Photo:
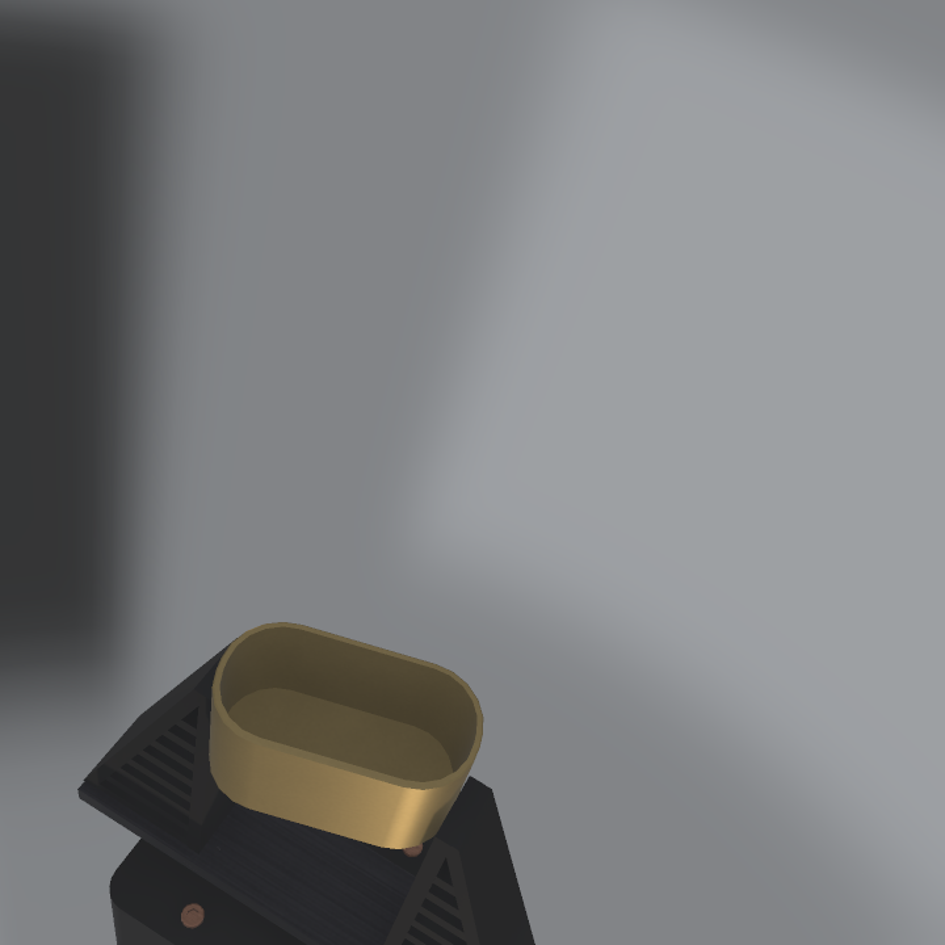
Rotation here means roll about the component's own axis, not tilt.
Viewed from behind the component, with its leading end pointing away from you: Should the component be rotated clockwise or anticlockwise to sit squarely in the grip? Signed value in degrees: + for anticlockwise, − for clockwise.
16

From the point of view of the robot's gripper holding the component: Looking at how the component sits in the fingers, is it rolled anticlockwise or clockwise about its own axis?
Clockwise

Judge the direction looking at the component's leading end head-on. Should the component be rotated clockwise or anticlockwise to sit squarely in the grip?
Clockwise

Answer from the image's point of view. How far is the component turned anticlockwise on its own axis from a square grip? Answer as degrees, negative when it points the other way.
16
